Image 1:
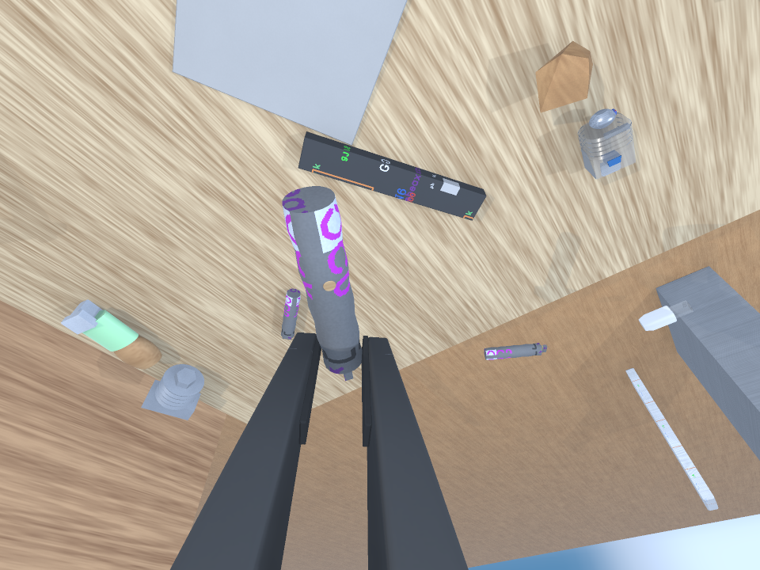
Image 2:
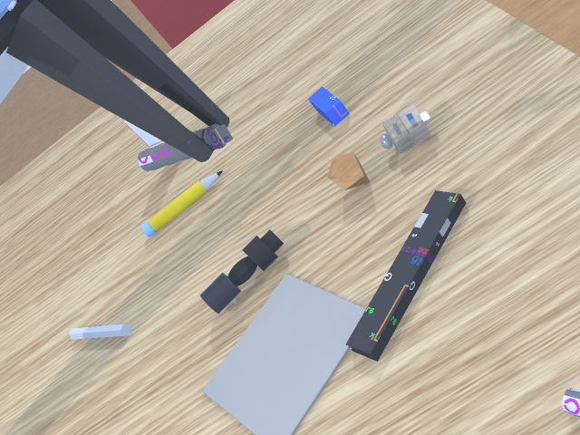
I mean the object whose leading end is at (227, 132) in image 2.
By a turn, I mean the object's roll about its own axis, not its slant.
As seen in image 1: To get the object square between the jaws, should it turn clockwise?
yes
